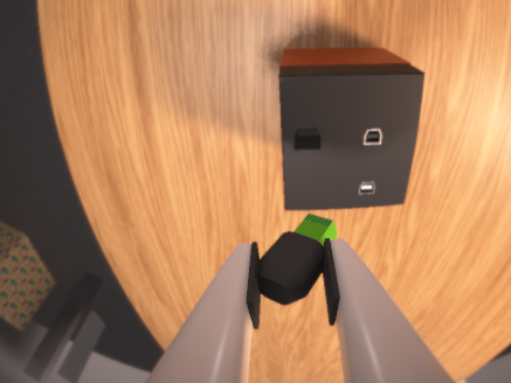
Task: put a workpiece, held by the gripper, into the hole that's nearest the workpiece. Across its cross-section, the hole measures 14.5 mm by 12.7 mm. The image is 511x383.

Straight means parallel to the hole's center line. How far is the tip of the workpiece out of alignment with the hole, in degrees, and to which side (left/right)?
28 degrees, right

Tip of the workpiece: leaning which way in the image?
Right

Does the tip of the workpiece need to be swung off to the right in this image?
No.

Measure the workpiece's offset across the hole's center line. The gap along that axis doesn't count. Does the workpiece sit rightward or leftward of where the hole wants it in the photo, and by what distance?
Rightward, 2.5 mm

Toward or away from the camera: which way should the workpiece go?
Toward the camera

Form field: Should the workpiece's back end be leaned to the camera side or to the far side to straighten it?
The back end should be leaned 5° to the far side.
